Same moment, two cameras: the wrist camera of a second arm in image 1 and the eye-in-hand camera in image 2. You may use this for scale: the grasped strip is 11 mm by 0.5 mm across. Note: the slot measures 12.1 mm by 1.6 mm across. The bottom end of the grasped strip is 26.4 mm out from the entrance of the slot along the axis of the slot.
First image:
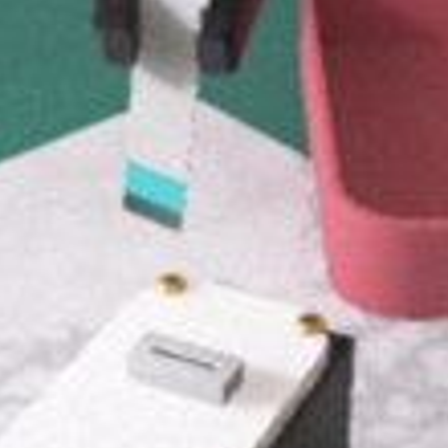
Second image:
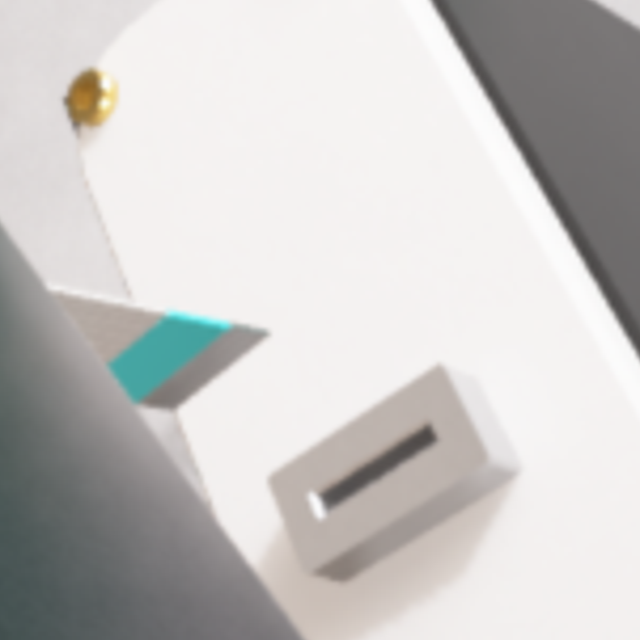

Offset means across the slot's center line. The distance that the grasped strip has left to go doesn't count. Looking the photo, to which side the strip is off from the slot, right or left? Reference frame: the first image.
Left
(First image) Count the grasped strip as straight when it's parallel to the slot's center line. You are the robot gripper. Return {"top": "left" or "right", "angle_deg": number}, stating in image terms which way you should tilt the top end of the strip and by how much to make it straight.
{"top": "left", "angle_deg": 7}
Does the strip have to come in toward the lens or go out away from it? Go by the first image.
in
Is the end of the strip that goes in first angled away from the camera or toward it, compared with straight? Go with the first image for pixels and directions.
away
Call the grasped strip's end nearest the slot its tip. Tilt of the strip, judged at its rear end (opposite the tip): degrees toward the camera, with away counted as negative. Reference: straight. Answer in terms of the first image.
5°
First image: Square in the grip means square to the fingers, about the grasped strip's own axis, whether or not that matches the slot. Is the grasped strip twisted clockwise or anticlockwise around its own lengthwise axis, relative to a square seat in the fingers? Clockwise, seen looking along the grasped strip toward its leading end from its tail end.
clockwise
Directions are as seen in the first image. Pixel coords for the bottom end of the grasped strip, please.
(151, 220)
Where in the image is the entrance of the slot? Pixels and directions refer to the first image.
(184, 357)
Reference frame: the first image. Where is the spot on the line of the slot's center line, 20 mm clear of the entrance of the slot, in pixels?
(180, 261)
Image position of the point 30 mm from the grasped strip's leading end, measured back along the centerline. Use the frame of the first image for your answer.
(167, 57)
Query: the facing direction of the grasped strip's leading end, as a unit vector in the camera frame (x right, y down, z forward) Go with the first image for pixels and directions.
[-0.14, 0.71, 0.70]
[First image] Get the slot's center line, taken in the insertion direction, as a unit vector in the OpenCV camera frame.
[-0.01, 0.76, 0.65]
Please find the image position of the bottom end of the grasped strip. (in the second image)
(220, 371)
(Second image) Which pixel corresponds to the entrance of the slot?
(373, 468)
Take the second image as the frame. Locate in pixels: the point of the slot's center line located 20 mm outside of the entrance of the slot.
(222, 420)
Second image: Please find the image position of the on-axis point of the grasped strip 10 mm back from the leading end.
(118, 352)
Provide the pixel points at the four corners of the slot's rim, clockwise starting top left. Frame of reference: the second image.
(313, 495), (426, 422), (434, 440), (321, 513)
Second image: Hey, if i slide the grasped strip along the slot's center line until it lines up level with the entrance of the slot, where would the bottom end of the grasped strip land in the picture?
(422, 440)
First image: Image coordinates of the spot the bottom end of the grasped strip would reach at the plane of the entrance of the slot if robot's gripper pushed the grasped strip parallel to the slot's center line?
(159, 348)
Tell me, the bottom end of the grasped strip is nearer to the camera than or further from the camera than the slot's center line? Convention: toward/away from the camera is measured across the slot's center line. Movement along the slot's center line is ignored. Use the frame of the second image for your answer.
nearer
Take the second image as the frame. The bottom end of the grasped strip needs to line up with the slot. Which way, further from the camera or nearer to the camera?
further
